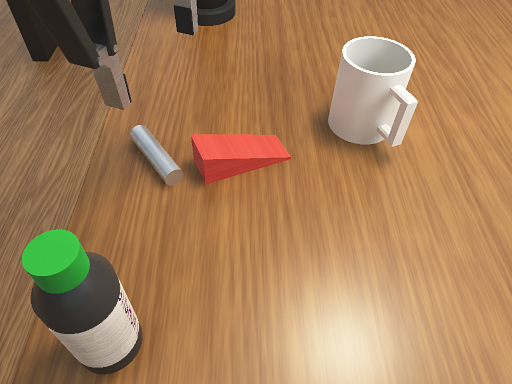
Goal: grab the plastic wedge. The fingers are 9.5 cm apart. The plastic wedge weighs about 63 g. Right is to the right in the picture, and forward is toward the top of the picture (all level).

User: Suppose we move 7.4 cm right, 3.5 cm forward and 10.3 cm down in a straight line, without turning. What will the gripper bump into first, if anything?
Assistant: Nothing
